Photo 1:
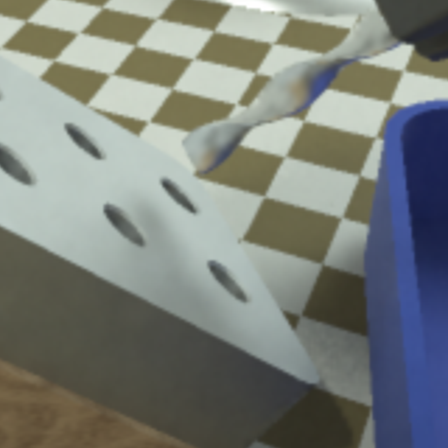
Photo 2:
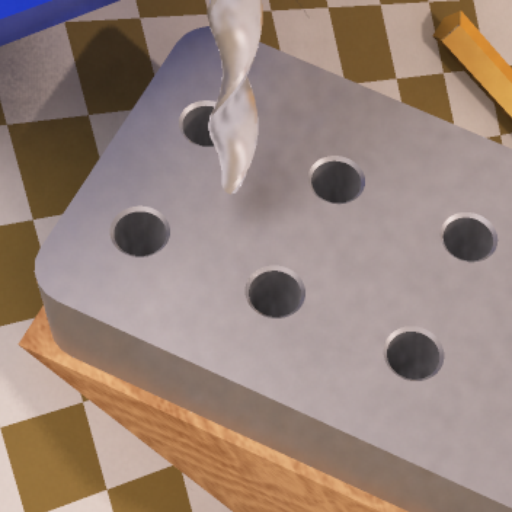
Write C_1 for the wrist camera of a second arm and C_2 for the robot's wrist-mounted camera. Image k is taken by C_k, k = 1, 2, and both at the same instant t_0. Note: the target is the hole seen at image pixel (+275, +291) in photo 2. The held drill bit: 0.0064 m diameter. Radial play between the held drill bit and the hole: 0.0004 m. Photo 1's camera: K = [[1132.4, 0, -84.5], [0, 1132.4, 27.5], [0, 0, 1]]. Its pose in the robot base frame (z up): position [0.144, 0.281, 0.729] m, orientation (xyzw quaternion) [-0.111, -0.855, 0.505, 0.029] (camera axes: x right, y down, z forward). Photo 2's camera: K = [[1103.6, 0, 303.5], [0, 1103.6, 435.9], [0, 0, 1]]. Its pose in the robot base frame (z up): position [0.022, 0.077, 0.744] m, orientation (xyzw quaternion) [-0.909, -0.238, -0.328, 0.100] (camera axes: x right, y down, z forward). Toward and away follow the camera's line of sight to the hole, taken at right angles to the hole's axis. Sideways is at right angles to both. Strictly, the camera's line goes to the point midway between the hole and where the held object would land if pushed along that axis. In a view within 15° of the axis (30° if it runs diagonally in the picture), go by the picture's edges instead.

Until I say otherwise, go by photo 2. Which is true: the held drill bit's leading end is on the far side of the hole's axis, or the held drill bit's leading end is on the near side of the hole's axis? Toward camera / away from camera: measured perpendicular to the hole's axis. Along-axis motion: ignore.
Far side

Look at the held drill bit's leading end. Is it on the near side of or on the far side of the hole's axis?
Far side

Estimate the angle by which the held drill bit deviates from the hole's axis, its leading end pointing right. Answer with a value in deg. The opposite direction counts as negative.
1.4

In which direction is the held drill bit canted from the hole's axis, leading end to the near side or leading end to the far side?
Near side

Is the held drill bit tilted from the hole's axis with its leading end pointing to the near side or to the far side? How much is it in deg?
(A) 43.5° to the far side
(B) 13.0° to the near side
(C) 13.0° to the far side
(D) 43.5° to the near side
B

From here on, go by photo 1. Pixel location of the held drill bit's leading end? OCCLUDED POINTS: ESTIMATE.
[192, 157]

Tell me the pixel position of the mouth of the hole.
[85, 141]

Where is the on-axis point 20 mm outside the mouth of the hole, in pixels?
[169, 45]

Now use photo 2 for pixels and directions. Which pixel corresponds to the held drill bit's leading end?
[232, 177]

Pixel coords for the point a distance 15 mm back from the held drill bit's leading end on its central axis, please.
[233, 83]

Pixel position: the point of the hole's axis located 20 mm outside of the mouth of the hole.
[285, 208]

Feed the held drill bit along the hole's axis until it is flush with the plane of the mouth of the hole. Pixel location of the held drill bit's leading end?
[230, 216]

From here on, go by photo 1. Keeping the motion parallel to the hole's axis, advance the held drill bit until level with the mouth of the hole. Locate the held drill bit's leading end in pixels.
[151, 200]

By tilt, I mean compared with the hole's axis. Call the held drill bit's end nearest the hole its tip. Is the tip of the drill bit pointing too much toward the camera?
No
